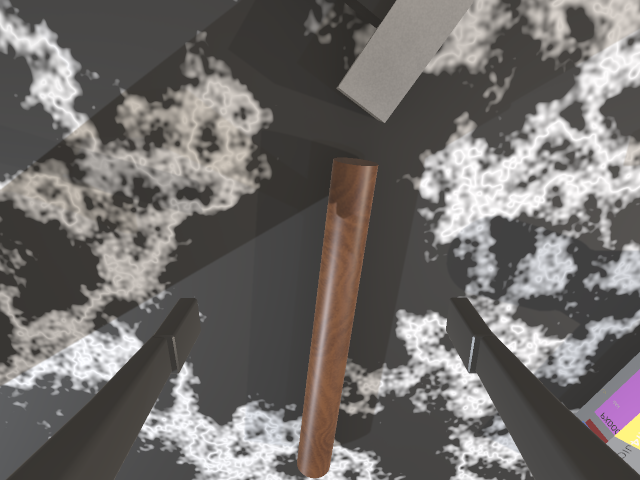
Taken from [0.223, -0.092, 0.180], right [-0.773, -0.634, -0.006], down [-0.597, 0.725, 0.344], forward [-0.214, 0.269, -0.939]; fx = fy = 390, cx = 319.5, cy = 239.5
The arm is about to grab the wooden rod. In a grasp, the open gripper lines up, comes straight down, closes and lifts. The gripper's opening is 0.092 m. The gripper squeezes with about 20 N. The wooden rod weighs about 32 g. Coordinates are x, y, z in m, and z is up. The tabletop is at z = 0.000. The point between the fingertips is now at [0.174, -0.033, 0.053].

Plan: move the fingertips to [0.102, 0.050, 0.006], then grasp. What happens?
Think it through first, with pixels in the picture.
Open fingertips: [250, 436] and [408, 436]
Their height above the table: 0.006 m
Way in: clear.
The fingers overlap it by 0.014 m from their tips.
Width at the pads: 0.020 m
Once gripped, the pads press on it head-on.
Weight: about 32 g
Center of mass: [331, 335], 0.072 m horizontally from the middle of where it's gripped
The pads can hold that.
Answer: It's held firmly, and lifts cleanly.
